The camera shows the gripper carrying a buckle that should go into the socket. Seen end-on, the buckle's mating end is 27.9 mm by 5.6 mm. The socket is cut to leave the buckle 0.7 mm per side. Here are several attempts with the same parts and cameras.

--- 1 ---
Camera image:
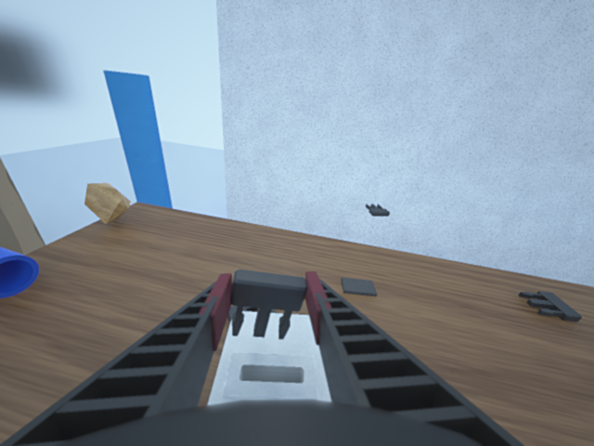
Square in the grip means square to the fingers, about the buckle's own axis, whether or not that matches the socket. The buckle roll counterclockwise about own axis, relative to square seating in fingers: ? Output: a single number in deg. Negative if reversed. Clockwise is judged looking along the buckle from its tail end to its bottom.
0

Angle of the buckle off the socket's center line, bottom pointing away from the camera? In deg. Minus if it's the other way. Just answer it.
-2

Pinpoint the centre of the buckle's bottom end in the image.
(258, 332)

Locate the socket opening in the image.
(272, 373)

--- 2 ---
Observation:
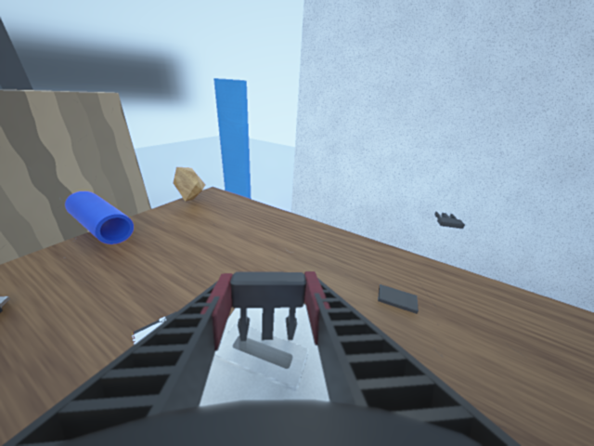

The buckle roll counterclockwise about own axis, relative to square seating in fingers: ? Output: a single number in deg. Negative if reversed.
0

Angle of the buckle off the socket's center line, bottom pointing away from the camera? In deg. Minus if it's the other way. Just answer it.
-8

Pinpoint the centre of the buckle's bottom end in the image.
(267, 336)

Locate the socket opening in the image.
(262, 351)

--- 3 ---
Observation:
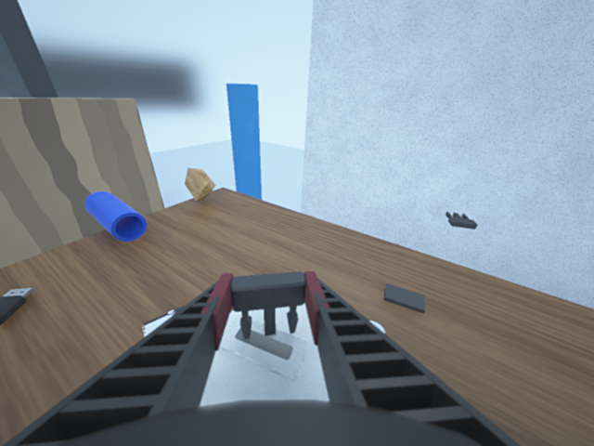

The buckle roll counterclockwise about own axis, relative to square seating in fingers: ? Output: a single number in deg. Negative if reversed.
4

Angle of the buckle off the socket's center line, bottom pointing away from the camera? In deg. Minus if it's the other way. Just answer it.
0

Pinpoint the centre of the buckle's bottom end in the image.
(269, 330)

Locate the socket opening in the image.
(263, 342)

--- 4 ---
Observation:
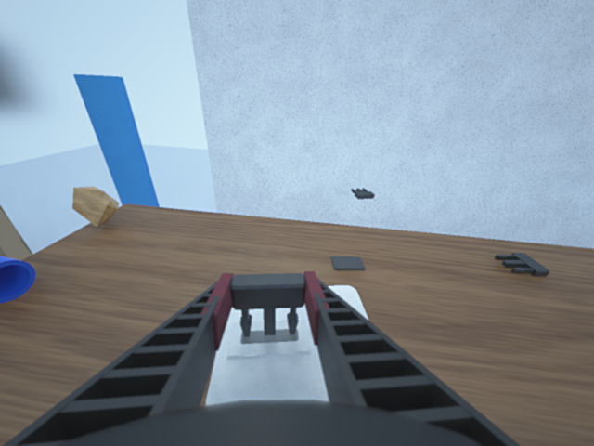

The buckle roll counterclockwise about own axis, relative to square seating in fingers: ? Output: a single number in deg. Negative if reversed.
0

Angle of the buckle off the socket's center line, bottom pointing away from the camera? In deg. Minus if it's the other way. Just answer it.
0

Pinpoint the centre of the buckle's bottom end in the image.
(269, 330)

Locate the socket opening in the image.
(270, 336)
